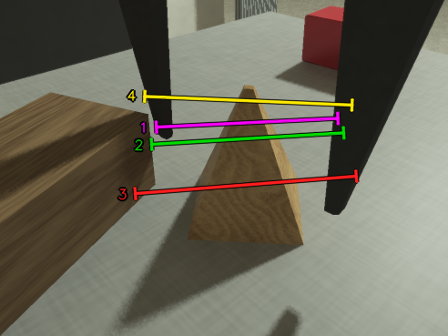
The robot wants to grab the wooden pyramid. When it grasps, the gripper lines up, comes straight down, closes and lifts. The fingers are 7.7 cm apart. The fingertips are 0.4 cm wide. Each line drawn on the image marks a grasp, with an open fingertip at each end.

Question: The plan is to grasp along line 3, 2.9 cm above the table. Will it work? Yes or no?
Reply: No
